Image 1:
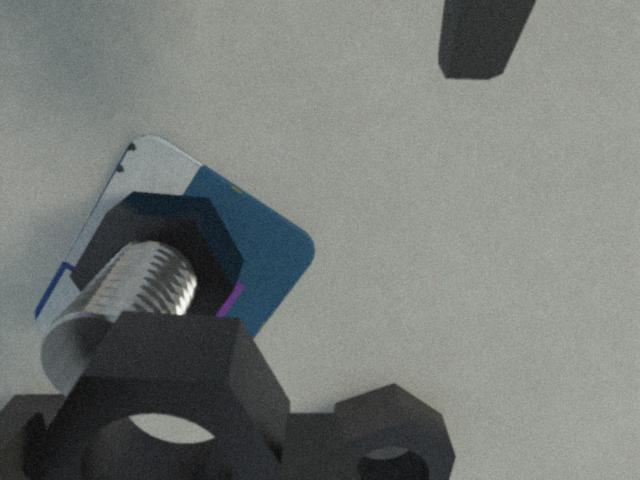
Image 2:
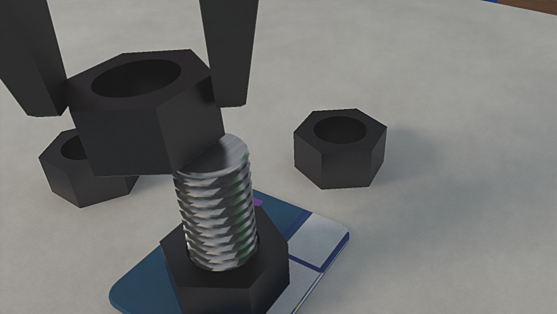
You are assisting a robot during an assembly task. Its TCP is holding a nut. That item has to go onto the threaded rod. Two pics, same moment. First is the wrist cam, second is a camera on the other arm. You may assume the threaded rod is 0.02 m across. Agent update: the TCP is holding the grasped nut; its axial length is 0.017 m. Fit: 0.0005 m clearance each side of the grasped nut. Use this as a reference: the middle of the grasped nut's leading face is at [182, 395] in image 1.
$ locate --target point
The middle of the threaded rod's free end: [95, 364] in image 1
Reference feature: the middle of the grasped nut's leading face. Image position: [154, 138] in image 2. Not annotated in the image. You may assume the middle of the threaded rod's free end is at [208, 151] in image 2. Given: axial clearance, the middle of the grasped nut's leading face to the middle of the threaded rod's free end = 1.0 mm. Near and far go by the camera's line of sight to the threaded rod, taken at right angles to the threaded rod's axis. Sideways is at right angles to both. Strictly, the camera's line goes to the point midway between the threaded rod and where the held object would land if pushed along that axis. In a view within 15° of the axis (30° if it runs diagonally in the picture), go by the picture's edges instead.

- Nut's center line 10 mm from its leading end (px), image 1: [169, 437]
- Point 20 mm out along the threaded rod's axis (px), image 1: [33, 452]
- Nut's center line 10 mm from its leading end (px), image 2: [144, 103]
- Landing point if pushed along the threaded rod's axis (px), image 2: [154, 141]
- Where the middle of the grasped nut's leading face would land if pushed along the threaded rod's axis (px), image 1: [183, 391]
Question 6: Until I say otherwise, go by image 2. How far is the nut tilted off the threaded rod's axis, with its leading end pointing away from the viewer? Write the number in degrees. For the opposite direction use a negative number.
-1
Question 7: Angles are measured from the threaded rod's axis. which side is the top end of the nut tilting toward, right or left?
left
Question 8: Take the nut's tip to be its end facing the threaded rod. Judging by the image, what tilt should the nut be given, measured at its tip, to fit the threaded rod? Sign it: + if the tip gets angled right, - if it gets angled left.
-2°
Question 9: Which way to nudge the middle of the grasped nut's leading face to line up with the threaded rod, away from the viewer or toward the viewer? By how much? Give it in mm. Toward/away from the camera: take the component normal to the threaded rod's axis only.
8.9 mm toward
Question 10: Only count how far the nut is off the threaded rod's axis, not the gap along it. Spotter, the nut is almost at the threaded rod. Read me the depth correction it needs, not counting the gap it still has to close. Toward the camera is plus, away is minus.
+8.9 mm
